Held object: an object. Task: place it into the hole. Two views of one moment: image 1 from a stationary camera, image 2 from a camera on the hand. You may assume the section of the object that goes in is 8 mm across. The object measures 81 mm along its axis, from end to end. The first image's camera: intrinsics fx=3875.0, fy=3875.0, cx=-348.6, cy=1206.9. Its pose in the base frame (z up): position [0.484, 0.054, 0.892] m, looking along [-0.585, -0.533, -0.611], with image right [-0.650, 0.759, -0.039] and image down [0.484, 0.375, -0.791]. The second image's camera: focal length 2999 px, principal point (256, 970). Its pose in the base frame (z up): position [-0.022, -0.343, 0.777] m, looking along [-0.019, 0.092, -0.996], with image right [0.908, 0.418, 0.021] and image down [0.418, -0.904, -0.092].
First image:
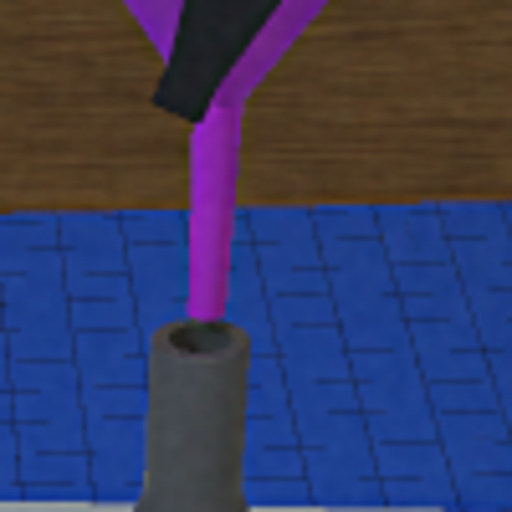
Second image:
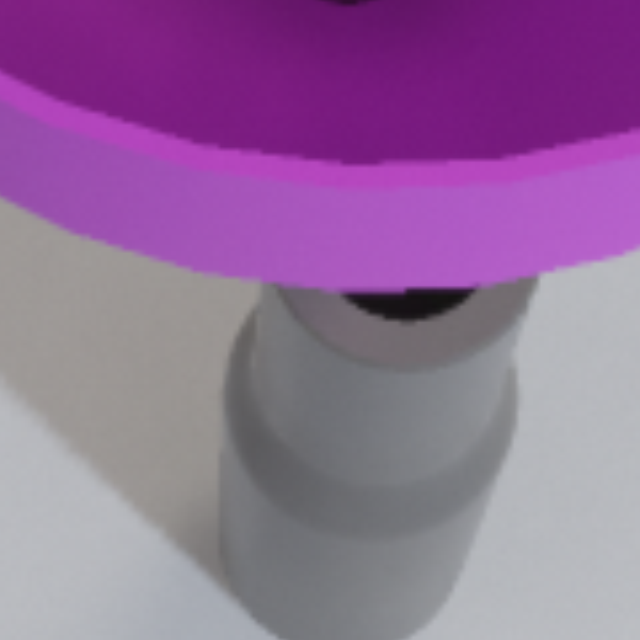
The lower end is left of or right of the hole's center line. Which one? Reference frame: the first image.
right
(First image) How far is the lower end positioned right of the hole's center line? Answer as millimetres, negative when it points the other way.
+1
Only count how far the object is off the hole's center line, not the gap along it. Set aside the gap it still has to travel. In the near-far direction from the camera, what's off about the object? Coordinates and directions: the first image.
It's too far from the camera.
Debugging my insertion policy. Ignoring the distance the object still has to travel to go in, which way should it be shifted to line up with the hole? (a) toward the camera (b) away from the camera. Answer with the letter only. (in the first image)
a
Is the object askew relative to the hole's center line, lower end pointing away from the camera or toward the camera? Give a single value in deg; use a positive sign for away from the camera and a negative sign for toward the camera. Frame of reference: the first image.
-1.2
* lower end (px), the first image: (206, 312)
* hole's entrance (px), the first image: (200, 338)
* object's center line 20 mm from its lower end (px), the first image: (212, 200)
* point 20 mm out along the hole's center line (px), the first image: (206, 227)
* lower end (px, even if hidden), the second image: (328, 214)
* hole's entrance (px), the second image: (405, 231)
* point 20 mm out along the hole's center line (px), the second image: (432, 105)
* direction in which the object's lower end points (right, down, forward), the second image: [0.00, 0.09, 1.00]
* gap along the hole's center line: 3 mm
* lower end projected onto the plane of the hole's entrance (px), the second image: (326, 229)
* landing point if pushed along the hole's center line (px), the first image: (205, 326)
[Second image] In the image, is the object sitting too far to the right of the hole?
No
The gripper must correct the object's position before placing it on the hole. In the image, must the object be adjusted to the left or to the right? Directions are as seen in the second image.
To the right
